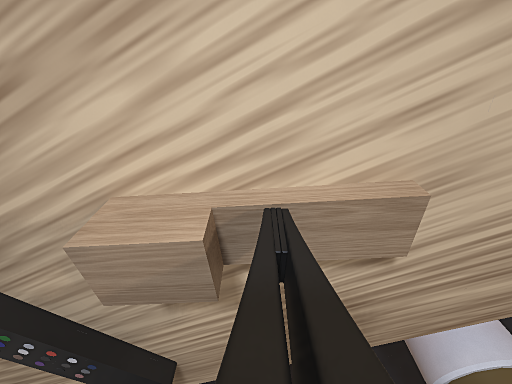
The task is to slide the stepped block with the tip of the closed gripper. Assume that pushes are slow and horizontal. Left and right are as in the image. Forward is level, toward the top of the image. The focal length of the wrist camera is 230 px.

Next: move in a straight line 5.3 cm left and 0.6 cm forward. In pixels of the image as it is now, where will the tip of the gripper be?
(158, 210)

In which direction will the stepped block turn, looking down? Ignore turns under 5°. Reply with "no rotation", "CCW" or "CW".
CCW
